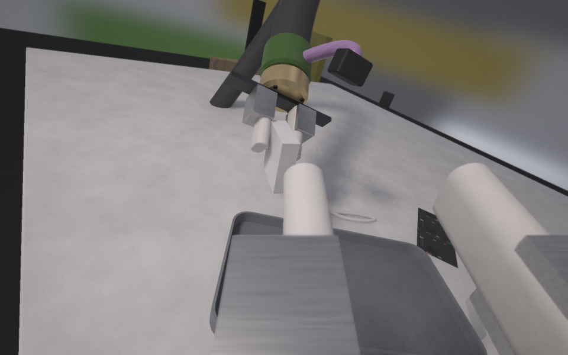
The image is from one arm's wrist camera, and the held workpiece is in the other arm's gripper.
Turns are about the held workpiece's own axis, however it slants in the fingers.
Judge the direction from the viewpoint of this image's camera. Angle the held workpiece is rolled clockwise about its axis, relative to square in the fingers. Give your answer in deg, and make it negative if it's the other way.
-19

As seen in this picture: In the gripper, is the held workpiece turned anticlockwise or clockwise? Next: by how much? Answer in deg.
19° anticlockwise

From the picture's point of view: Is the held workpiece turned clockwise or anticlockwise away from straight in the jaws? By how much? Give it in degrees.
19° anticlockwise

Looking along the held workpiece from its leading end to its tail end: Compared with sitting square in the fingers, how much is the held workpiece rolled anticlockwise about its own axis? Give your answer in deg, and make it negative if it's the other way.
19
